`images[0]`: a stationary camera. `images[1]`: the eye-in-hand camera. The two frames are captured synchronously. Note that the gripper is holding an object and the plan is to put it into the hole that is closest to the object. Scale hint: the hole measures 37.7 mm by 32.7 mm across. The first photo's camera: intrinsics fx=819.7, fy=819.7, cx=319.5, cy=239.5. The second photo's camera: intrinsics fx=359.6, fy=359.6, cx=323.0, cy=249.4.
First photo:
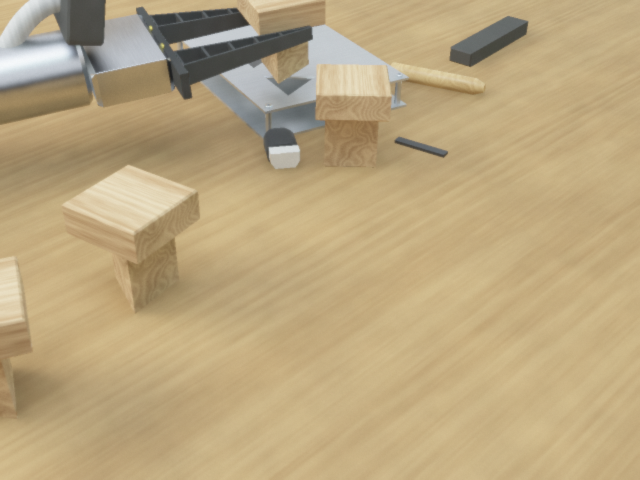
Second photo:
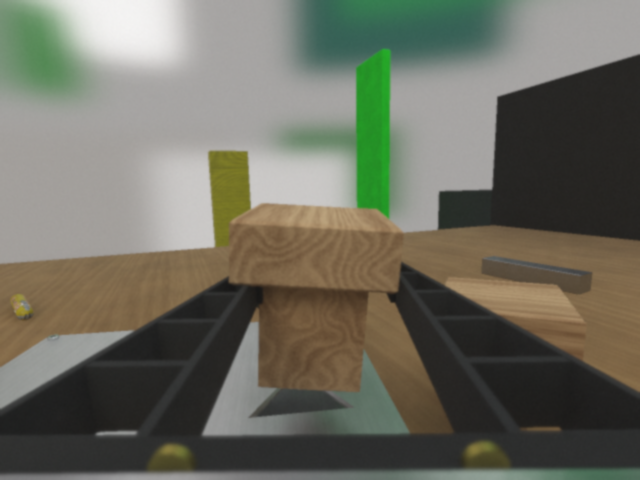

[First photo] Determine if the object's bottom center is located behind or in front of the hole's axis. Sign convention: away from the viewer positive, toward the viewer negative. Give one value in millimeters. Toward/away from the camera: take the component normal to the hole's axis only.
-6.8
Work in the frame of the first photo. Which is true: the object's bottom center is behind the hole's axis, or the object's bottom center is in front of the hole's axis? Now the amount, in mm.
6.8 mm in front
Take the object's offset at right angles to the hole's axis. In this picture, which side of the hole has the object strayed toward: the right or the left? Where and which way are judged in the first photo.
It has strayed toward the left.
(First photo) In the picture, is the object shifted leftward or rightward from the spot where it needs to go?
It's shifted leftward.
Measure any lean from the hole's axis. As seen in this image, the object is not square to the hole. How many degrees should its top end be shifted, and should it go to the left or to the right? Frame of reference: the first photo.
2 degrees, to the right
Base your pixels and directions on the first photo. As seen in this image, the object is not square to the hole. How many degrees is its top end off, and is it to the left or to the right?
2 degrees, to the left
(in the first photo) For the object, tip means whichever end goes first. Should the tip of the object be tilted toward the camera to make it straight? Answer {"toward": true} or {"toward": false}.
{"toward": true}
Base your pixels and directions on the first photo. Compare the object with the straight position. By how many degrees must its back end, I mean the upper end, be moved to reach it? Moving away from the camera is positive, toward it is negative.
+5°
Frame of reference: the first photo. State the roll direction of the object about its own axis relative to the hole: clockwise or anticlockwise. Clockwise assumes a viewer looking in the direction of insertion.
Clockwise
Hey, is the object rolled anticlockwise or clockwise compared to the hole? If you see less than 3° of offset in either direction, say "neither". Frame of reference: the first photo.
Clockwise
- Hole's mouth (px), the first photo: (289, 82)
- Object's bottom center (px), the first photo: (283, 70)
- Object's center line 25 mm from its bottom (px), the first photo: (281, 40)
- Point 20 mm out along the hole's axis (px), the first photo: (288, 58)
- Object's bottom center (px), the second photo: (310, 374)
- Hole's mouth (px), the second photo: (300, 395)
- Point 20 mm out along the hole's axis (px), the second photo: (298, 350)
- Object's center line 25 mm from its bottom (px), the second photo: (313, 314)
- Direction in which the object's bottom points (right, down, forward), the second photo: [-0.06, 0.97, 0.23]
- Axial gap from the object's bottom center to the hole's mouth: 12.9 mm
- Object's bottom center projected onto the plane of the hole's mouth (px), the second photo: (310, 404)
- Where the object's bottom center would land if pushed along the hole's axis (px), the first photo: (283, 86)
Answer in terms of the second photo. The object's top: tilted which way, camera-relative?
Toward the camera.
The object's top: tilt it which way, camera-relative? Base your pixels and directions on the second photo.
Away from the camera.
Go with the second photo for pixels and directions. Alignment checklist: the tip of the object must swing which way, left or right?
right
